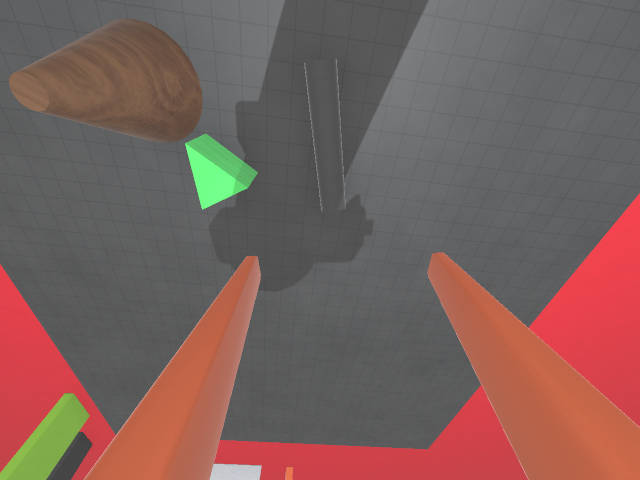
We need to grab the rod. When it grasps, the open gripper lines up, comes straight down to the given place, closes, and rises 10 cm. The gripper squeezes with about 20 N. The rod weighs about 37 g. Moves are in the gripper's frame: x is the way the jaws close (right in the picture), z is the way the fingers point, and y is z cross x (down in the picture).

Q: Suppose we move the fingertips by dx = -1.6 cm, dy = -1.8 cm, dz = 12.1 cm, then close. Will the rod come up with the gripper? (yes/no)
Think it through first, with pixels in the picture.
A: Open fingertips: [265, 155] and [358, 153]
Their height above the table: 1.1 cm
Way in: clear.
The fingers overlap it by 1.1 cm from their tips.
Width at the pads: 2.1 cm
Once gripped, the pads press on it head-on.
Weight: about 37 g
Center of mass: [327, 145], 0.7 cm horizontally from the middle of where it's gripped
The pads can hold that.
Answer: yes
